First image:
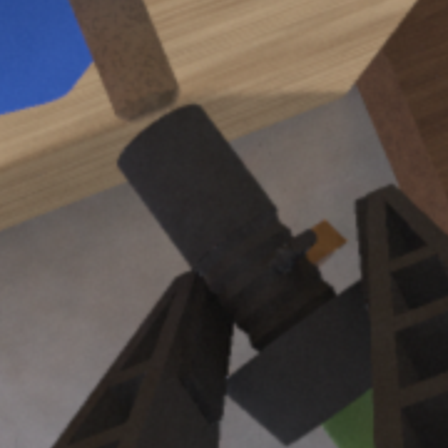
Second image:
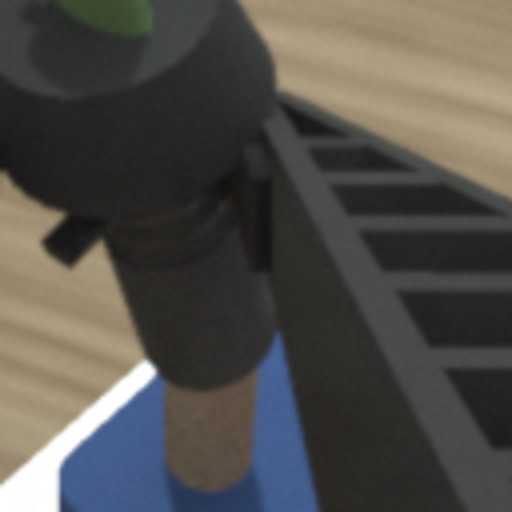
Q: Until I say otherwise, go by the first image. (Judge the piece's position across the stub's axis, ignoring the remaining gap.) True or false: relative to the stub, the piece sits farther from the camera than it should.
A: False
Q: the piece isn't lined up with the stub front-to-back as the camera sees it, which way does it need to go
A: back, away from the camera
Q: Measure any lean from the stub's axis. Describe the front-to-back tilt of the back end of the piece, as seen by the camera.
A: Leaning toward the camera
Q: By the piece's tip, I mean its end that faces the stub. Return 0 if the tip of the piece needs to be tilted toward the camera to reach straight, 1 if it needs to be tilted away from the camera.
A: 0
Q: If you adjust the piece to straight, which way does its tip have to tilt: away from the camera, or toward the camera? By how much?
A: Toward the camera, 5 degrees
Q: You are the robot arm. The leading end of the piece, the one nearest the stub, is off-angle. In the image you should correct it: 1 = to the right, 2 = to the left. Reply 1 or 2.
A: 1
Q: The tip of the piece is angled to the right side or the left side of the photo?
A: It is angled to the left side.
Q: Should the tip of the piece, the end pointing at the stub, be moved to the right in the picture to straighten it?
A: Yes
